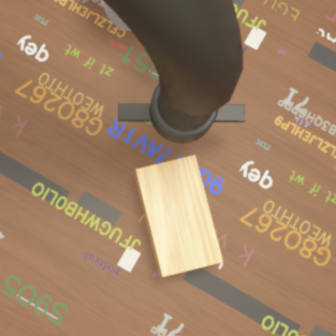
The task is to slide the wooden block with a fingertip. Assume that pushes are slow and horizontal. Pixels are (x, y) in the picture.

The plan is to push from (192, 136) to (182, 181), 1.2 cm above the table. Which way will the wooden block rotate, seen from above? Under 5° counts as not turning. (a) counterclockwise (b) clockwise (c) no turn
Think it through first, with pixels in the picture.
In the picture, it goes mostly down.
The center of mass is at (176, 216).
The push's line passes through the center of mass.
Pushing down, through the center of mass, slides it with almost no turn.
Answer: c
